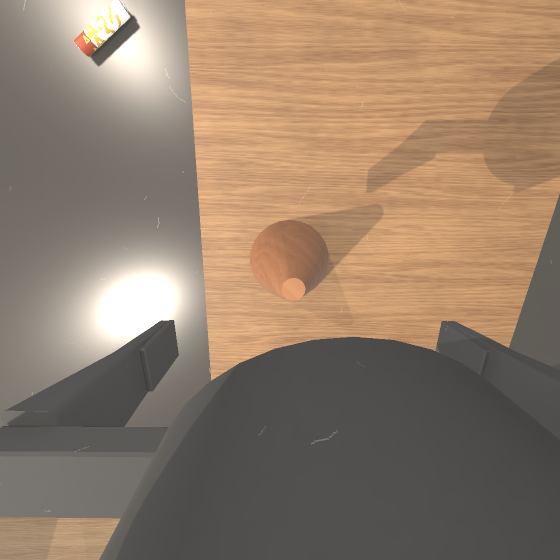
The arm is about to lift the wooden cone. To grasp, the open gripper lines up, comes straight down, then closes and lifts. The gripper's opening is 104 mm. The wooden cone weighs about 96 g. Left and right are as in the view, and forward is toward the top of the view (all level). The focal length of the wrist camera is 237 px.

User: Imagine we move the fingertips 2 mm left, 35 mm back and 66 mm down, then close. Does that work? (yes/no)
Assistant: no

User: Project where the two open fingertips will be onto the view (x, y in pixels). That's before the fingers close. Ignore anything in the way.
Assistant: [219, 334] and [365, 334]
